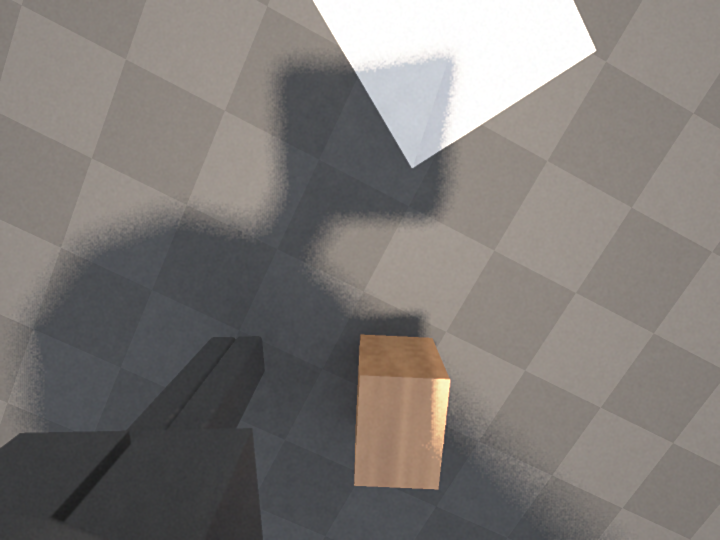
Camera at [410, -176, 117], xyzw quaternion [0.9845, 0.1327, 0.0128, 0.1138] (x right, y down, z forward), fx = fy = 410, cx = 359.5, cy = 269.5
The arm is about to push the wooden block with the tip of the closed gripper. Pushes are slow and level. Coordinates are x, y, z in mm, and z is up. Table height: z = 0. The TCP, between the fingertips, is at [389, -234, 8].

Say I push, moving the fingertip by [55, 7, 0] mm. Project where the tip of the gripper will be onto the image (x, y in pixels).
[431, 378]

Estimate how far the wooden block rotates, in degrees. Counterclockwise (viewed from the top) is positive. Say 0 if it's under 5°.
-62

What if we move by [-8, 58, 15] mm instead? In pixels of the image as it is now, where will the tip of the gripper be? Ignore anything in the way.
[237, 138]
